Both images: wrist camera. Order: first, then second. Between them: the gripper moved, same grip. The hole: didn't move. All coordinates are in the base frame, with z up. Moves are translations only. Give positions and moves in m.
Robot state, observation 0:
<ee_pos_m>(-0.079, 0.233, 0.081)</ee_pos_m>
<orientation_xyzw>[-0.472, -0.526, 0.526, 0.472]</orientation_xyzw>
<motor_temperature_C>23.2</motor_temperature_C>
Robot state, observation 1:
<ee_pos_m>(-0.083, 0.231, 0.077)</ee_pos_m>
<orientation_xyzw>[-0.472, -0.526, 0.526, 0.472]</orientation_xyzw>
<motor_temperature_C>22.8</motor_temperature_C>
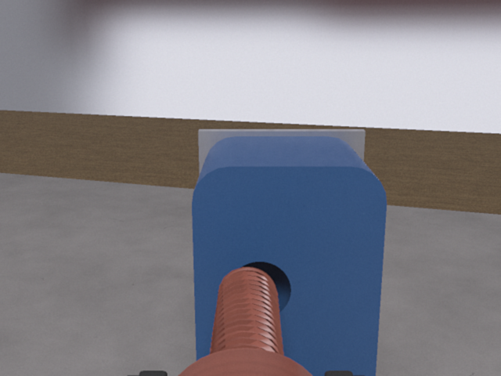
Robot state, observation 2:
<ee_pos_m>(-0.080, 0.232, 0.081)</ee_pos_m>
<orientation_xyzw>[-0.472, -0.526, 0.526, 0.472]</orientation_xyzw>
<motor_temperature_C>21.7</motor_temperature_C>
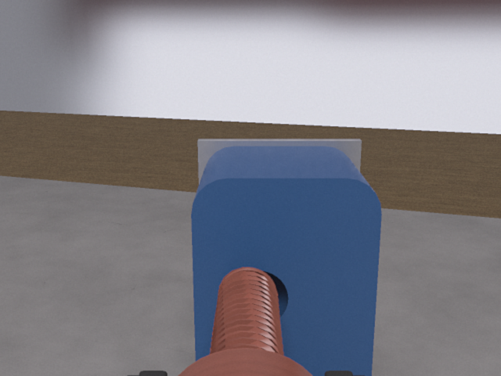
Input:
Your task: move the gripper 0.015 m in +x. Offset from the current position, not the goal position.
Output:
(0.015, 0.000, 0.000)
